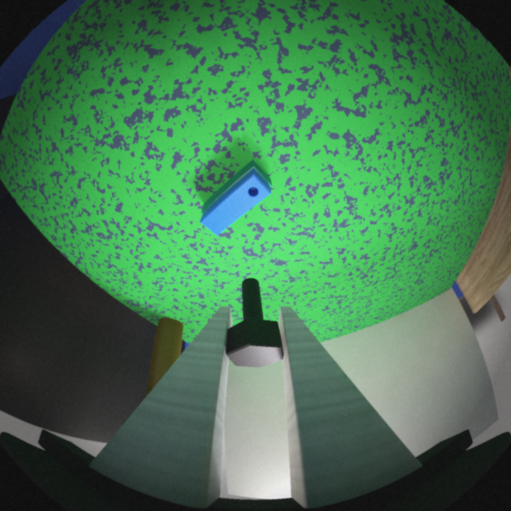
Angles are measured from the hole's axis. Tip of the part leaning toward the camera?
No

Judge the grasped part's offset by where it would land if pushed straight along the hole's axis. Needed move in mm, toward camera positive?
2.7 mm

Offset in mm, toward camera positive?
-2.7 mm

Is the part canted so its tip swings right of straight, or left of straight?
Left

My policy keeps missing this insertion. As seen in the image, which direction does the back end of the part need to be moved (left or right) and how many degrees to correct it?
Left, 3.7 degrees

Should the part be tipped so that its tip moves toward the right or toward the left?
Its tip should move toward the right.
